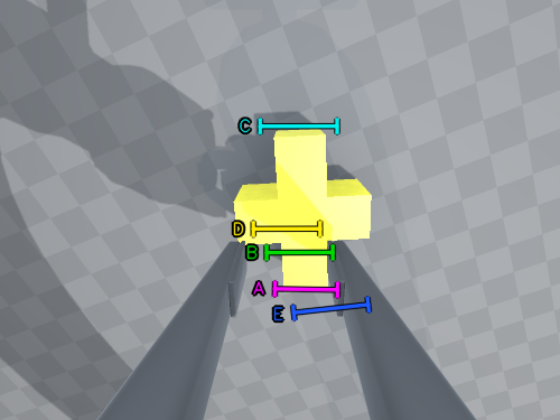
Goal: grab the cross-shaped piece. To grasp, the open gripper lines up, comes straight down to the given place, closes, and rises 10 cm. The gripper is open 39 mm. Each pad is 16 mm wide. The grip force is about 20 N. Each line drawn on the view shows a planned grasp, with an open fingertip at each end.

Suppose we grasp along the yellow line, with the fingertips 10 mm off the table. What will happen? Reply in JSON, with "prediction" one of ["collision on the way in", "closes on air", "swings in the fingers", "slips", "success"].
{"prediction": "collision on the way in"}
